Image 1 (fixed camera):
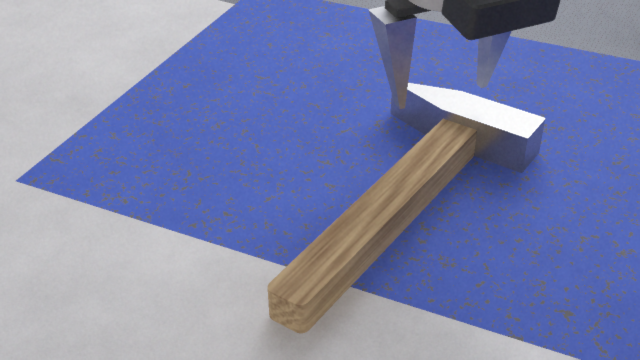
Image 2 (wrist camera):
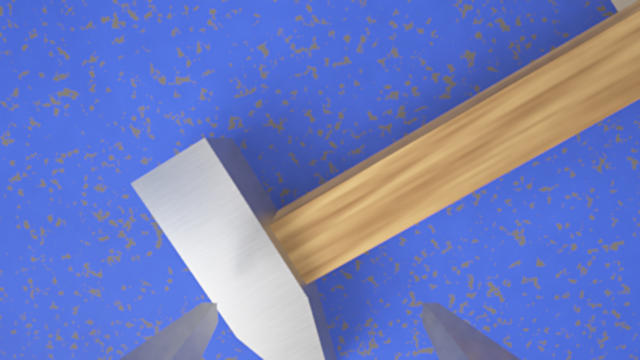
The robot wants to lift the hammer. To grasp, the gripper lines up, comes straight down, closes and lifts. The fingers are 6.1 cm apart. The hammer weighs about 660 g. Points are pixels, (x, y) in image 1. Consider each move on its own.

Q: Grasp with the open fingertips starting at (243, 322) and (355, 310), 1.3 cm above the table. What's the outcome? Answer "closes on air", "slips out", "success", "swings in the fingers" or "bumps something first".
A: slips out

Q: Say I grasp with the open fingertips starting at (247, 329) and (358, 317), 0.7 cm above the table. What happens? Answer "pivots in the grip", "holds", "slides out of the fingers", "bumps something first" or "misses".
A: slides out of the fingers
